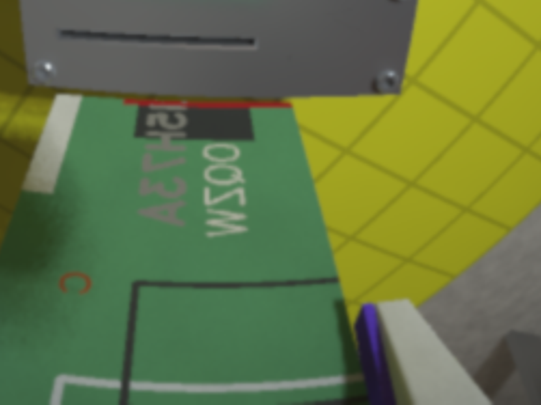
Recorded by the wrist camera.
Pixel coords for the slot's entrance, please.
(154, 40)
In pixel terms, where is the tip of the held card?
(174, 102)
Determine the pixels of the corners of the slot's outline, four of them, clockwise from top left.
(57, 30), (255, 39), (254, 47), (57, 38)
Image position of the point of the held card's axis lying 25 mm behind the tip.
(171, 174)
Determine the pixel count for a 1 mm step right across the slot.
3.6
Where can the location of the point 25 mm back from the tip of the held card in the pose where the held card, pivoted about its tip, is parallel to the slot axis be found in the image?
(164, 174)
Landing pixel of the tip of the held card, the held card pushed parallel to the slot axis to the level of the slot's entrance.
(182, 40)
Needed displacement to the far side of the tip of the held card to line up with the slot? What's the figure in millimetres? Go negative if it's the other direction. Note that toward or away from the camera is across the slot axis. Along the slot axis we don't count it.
1.6
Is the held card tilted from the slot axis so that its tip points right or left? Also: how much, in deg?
left, 2.8°
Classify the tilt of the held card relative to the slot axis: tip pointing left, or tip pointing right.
left
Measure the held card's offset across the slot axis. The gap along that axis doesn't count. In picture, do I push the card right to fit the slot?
No
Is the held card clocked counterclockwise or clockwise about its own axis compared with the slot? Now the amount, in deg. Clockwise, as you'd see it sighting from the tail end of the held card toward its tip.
clockwise, 1.1°
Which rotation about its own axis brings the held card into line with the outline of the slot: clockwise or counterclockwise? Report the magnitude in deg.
counterclockwise, 1.1°
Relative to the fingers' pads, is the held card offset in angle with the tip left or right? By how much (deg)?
left, 2.3°
